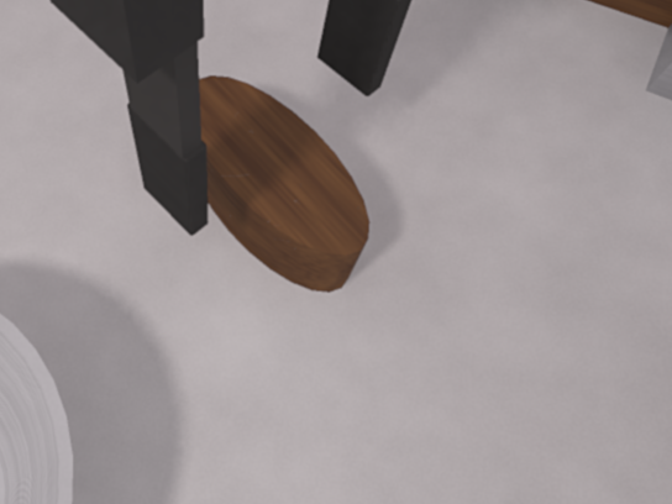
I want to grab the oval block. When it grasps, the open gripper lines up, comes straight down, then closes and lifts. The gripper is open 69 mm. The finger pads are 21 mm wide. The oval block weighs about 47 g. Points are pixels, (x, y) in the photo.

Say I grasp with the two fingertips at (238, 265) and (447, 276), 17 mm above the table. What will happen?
It slips out as the fingers close.
